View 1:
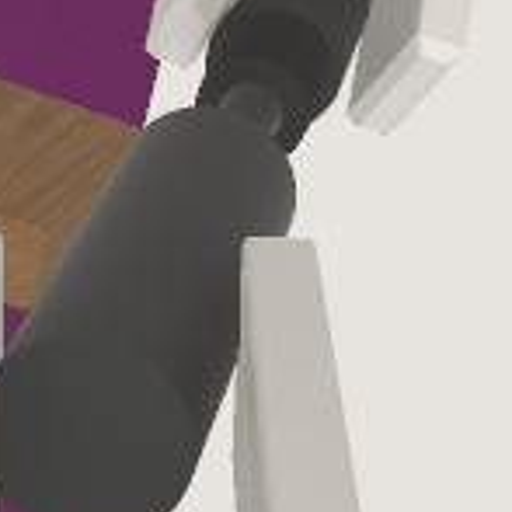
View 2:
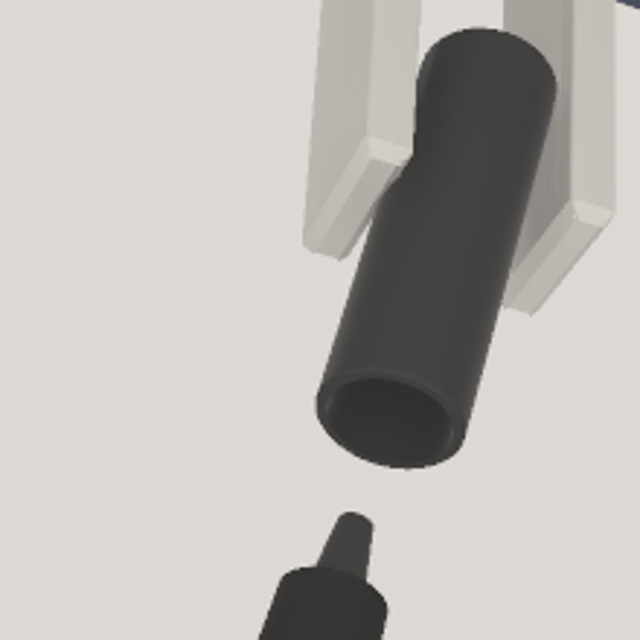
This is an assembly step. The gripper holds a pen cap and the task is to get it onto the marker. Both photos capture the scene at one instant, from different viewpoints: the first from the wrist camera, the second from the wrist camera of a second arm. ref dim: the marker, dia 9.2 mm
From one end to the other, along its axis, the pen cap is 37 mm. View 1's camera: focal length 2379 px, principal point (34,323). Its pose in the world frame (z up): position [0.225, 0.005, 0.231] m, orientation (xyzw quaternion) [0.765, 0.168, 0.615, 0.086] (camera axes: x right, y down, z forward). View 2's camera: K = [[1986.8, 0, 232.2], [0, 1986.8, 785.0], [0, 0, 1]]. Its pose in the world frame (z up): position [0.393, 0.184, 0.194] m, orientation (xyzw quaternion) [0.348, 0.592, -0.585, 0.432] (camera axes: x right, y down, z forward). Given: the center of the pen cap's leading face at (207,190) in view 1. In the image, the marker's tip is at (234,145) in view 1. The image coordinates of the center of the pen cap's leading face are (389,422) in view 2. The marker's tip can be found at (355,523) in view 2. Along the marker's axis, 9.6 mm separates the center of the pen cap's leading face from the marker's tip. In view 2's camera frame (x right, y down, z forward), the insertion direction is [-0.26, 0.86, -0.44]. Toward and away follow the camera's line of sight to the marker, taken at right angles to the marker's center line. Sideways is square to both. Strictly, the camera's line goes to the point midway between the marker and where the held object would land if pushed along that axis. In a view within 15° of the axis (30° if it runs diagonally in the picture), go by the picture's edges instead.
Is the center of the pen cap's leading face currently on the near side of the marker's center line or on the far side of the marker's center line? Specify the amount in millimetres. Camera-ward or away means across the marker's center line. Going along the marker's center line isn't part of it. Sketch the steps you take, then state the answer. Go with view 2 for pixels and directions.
View 2: leading end at (389,422), marker at (355,523)
View 1: leading end at (207,190), marker at (234,145)
Let g be the gap along the axis, d the offset away from view 2's camera, and s the offset to the right in view 2
s ≈ 0.3 mm
In view 2 it looks 8.1 mm out along the axis: 0.83 g - 0.56 d = 8.1
In view 1 it looks 3.4 mm out along the axis: 0.37 g + 0.92 d + 0.15 s = 3.4
Solving: g = 9.6 mm, d = -0.2 mm
So: 0.2 mm to the near side
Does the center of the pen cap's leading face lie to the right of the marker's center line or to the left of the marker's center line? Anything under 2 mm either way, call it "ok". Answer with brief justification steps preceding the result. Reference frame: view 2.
Leading end at (389,422), marker at (355,523)
Gap along the axis ≈ 9.6 mm
Pushed straight on, it lands at (359,522)
Its miss has a component of 3.7 px right
Scale that way ≈ 13.39 px/mm
Offset = 3.7 / 13.39 = 0.3 mm
So: ok
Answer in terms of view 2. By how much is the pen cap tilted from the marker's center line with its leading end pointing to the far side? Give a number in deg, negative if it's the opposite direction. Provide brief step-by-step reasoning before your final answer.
Leading end at (389,422)
30 mm back along its center line: (470,143)
If it were straight, that would be at (471,143)
The difference has a component of 0.4 px to the far side
At about 8.99 px/mm, that's 0.4 / 8.99 = 0.0 mm
Its rear end leans asin(0.0 / 30) = 0° that way
So: 0
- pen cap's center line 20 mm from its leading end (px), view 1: (148,311)
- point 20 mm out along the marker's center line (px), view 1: (181,253)
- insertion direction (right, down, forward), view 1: [0.24, -0.40, 0.88]
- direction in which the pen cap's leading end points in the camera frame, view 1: [0.24, -0.40, 0.88]
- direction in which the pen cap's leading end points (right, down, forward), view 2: [-0.26, 0.86, -0.44]
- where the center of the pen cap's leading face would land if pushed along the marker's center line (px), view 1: (232,141)
